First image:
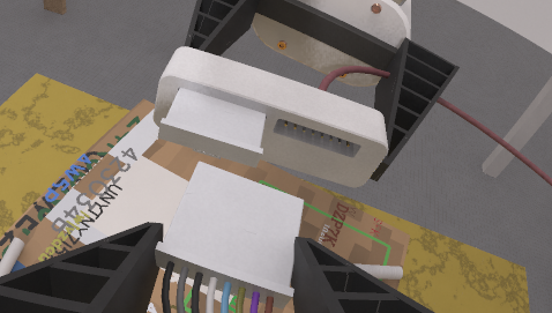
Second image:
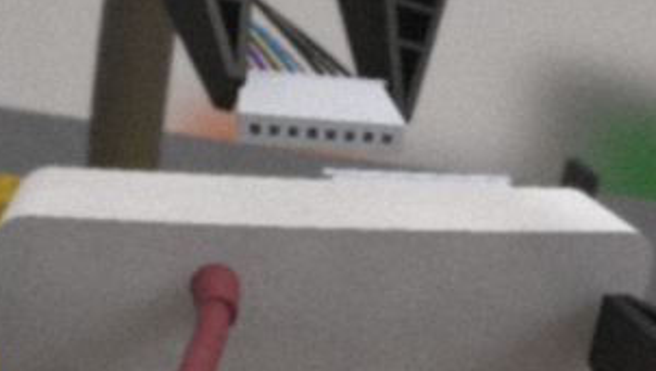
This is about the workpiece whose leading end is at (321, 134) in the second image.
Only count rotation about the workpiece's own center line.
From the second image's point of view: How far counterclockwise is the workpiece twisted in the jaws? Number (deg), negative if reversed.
11.3

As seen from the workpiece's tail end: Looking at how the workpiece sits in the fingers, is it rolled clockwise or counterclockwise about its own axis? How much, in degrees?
11.3° clockwise

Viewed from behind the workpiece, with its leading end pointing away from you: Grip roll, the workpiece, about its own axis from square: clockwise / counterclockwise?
clockwise

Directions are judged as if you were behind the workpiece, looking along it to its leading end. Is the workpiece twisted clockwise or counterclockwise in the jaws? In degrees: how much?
11.3° clockwise
